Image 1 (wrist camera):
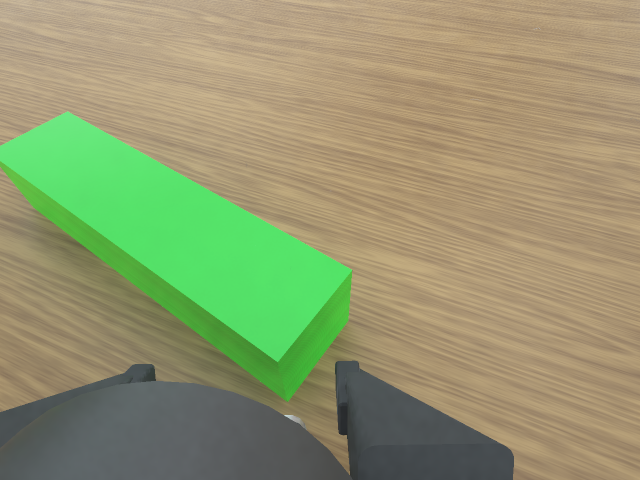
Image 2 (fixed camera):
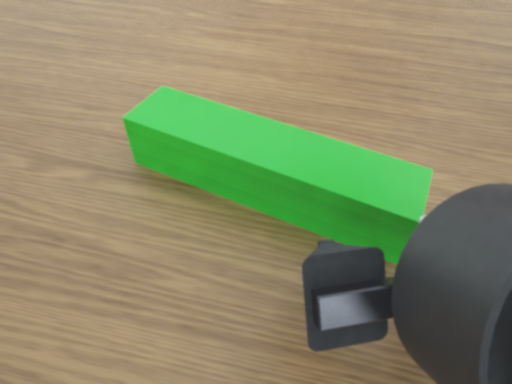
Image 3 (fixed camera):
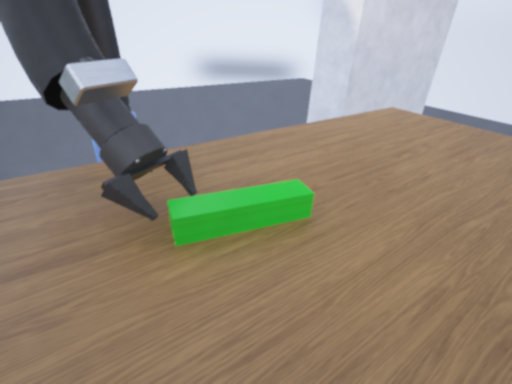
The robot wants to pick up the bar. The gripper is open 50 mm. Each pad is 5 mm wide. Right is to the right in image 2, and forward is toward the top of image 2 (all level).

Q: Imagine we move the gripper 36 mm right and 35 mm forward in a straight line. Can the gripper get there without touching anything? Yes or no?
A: No
